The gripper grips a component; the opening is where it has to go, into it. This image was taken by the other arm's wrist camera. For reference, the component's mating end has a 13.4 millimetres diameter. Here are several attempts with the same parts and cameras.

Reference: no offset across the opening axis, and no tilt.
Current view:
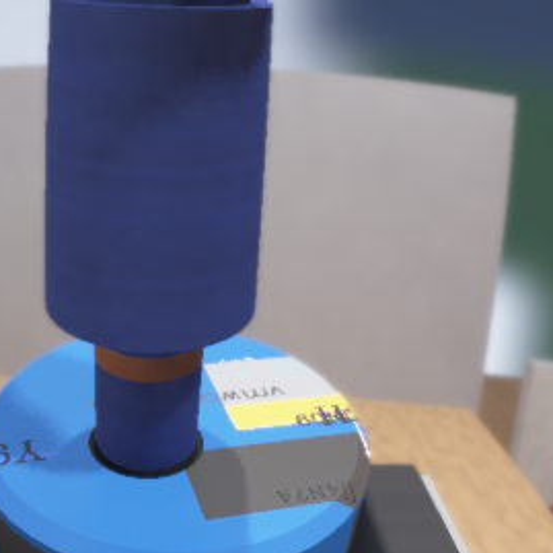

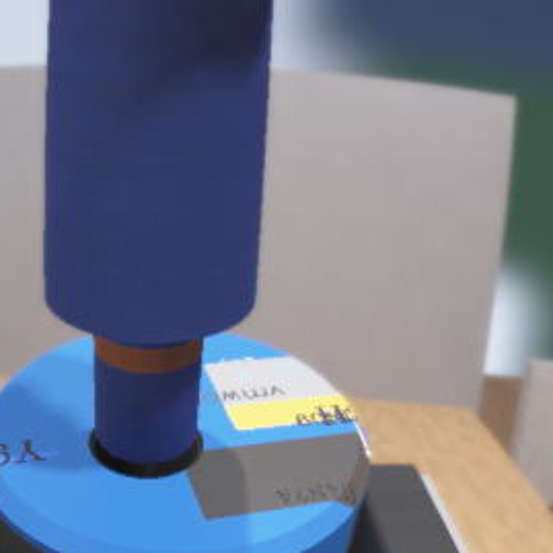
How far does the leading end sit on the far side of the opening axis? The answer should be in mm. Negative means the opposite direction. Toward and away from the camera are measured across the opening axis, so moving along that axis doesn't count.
0

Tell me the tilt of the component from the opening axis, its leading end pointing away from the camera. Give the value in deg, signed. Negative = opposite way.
0
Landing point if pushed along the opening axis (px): (145, 440)

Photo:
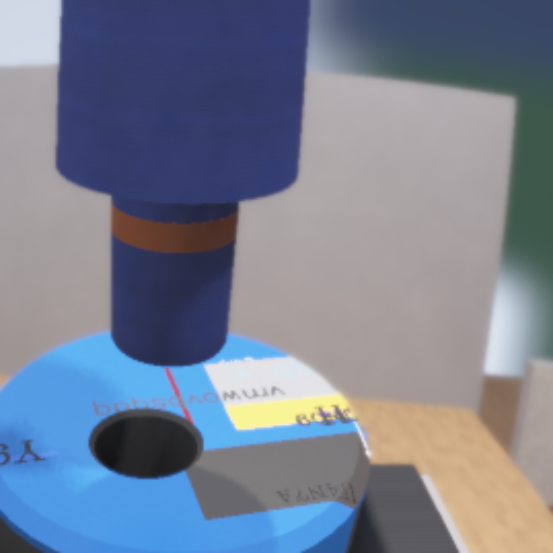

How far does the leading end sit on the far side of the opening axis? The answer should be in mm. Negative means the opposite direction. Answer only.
-4

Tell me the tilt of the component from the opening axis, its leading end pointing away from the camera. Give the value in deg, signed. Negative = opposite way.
0
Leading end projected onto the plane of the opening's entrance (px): (163, 460)
